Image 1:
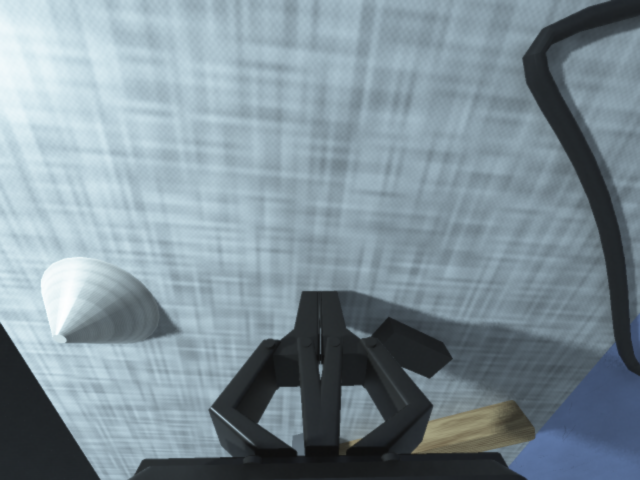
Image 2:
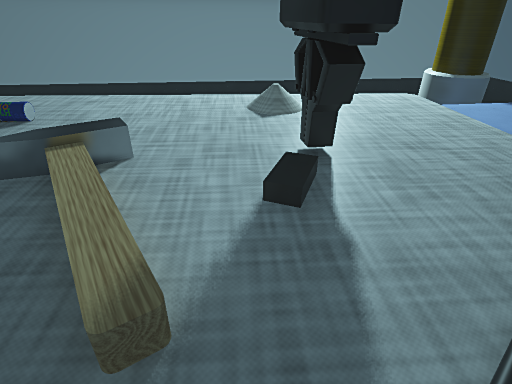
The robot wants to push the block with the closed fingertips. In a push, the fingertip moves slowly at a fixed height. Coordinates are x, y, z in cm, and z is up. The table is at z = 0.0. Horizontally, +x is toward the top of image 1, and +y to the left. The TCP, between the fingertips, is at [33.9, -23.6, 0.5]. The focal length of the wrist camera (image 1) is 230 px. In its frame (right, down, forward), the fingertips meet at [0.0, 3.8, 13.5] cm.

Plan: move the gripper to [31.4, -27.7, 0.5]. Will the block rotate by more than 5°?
No.

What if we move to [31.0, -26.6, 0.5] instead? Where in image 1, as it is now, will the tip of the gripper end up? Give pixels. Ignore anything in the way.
[366, 340]
